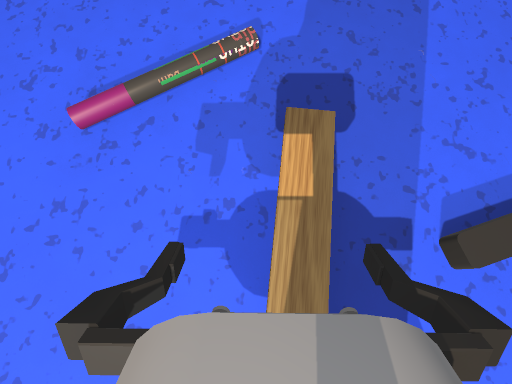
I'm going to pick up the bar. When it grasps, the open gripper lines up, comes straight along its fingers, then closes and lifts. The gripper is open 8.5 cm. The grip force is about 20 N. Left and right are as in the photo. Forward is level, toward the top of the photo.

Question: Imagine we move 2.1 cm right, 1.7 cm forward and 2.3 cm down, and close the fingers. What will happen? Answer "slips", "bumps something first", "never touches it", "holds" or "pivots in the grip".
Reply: slips

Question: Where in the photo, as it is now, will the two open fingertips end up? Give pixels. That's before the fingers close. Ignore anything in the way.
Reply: (233, 224) and (382, 225)

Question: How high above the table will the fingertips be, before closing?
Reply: 1.5 cm
